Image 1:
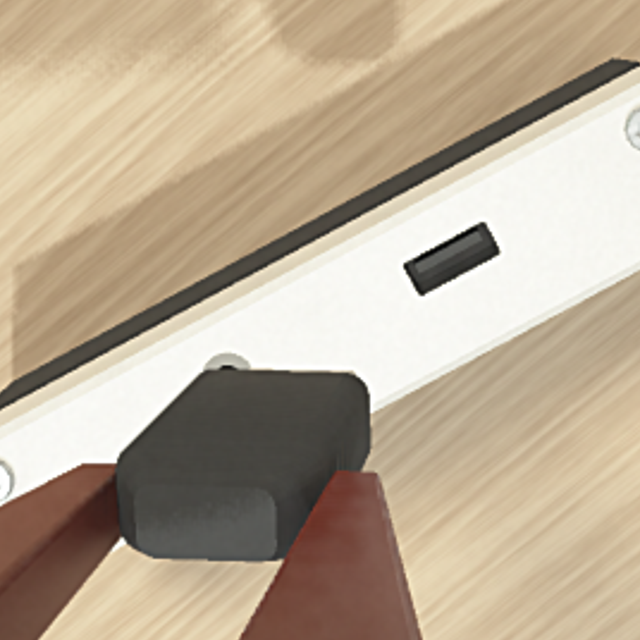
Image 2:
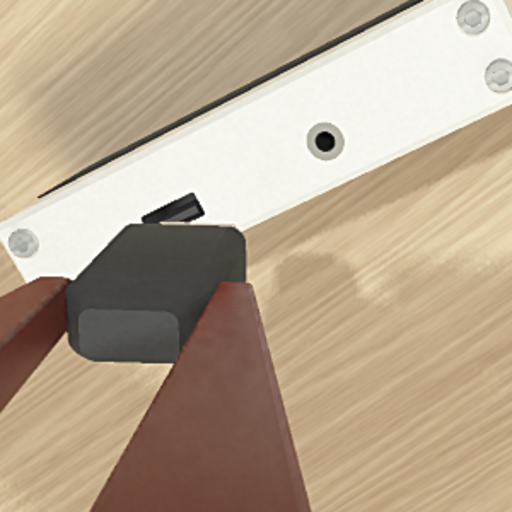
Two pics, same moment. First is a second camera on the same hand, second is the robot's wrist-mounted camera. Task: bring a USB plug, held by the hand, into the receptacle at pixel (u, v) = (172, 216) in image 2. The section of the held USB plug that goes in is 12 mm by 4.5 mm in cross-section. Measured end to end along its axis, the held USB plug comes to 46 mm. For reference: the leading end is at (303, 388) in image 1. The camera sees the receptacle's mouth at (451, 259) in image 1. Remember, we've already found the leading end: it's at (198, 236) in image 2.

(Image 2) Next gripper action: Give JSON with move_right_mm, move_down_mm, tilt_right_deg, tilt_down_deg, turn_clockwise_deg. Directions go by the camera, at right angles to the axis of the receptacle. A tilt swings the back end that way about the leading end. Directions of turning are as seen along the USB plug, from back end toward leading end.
{"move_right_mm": -18.3, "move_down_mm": 8.9, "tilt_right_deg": -8, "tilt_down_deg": 2, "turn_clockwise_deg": -29}
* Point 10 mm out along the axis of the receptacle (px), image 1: (455, 269)
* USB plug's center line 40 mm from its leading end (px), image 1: (220, 502)
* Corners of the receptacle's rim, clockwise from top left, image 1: (401, 264), (484, 219), (502, 253), (419, 298)
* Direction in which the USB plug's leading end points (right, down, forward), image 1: [0.03, -0.31, 0.95]
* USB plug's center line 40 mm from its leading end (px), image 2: (139, 321)
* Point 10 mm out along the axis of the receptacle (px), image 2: (154, 231)
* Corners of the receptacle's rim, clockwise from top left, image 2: (139, 217), (193, 190), (206, 214), (152, 240)
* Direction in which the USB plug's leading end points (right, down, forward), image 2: [0.03, -0.31, 0.95]
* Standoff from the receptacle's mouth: 38.4 mm
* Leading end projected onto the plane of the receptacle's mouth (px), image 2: (263, 175)
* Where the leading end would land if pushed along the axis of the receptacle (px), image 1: (316, 327)
